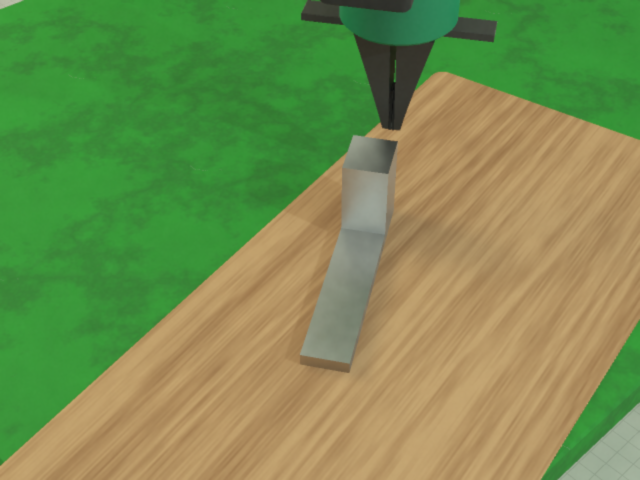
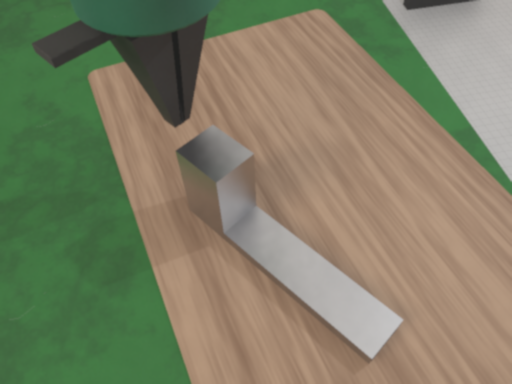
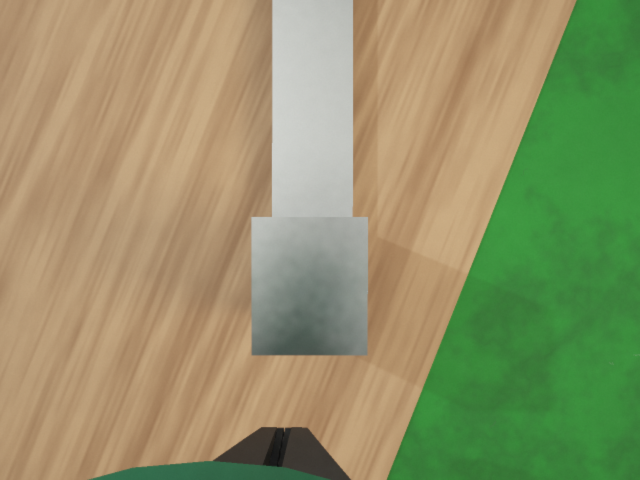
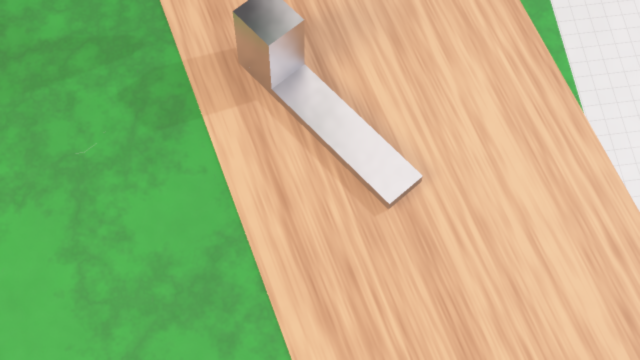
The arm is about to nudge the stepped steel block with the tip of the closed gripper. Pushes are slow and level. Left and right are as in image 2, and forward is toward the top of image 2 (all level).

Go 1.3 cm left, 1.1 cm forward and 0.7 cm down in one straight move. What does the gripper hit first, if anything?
Nothing
